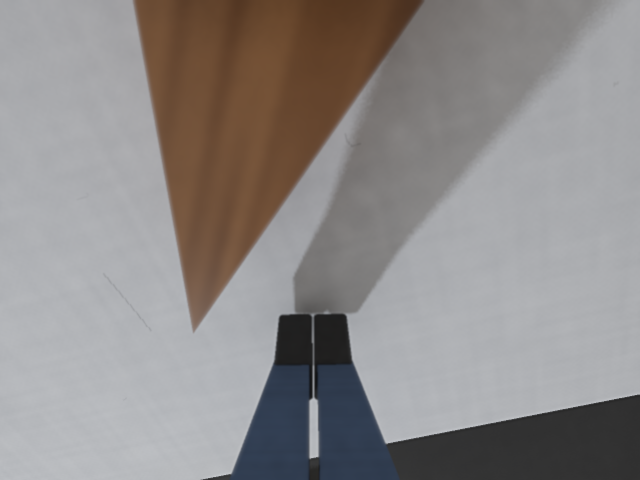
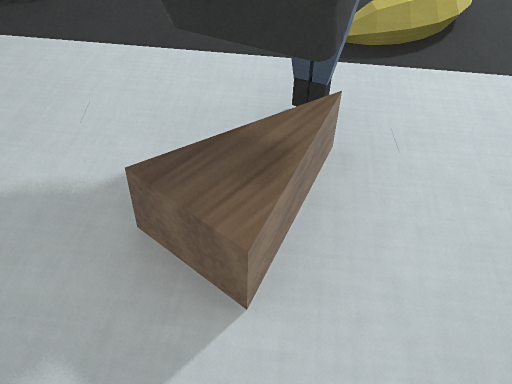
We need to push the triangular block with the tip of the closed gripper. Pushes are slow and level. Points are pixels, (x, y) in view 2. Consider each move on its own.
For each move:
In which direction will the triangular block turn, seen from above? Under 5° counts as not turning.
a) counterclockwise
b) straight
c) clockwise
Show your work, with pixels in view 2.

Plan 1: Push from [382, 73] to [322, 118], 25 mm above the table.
Center of mass: [245, 190]
Looking along the push, its line passes 1 mm left of the center of mass.
That leaves almost no lever to turn it.
Answer: b

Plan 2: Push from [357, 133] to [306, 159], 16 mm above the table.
Center of mass: [245, 190]
The line of the push goes through the center of mass.
The fingertip meets that side 62° from head-on, so it slides along it, and the force ends up right of the center of mass.
That turns it counterclockwise.
Answer: a

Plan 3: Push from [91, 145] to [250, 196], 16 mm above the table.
Center of mass: [245, 190]
Looking along the push, its line passes 2 mm right of the center of mass.
The fingertip meets that side 34° from head-on, so it slides along it, and the force ends up right of the center of mass.
That turns it counterclockwise.
Answer: a

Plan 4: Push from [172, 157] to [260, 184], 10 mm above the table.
Center of mass: [245, 190]
Looking along the push, its line passes 11 mm left of the center of mass.
Pushing on the left turns it clockwise.
Answer: c

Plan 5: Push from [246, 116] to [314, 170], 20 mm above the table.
Center of mass: [245, 190]
Looking along the push, its line passes 27 mm left of the center of mass.
Pushing on the left turns it clockwise.
Answer: c
